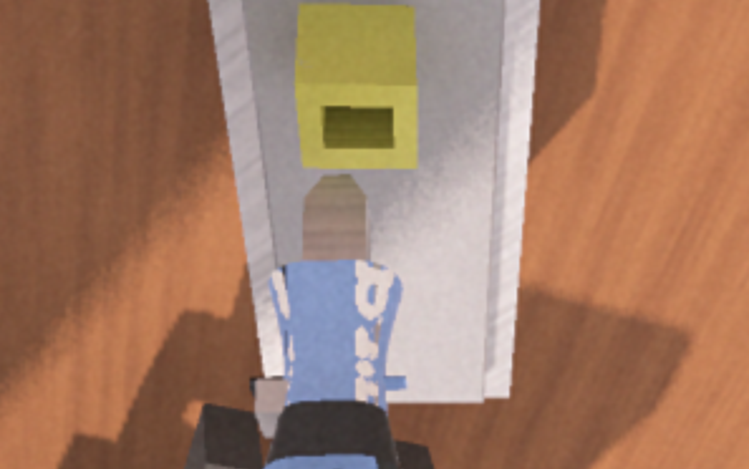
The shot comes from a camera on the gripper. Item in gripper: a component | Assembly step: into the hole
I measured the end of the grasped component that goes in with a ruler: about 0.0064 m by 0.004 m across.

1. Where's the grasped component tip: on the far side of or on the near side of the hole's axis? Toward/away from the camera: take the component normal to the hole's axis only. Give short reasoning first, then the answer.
Tip at [338, 180], hole at [358, 128]
Gap along the axis ≈ 3.0 mm
Pushed straight in, it lands at [338, 161]
Its miss has a component of 35.0 px to the far side
Scale that way ≈ 8.45 px/mm
Offset = 35.0 / 8.45 = 4.1 mm
Answer: far side
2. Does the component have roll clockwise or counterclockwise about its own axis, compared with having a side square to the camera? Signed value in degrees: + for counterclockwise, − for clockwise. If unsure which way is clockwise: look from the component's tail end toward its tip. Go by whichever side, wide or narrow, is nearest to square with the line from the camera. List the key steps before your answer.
Across its tip, its midline runs from [325, 180] to [351, 179]
Square to the camera, that would run from [324, 179] to [351, 181]
So it's rolled about 8° counterclockwise
Answer: +8
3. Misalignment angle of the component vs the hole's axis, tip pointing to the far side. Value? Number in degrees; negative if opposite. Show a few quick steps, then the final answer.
Tip at [338, 180]
20 mm back along its center line: [335, 348]
If it were straight, that would be at [334, 314]
The difference has a component of 38.4 px to the far side
At about 7.77 px/mm, that's 38.4 / 7.77 = 4.9 mm
Its tail end leans asin(4.9 / 20) = 14° that way, so its tip points to the near side
Answer: -14
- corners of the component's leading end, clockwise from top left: [323, 174], [350, 174], [352, 185], [326, 185]
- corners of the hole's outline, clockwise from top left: [320, 106], [393, 107], [394, 149], [323, 148]
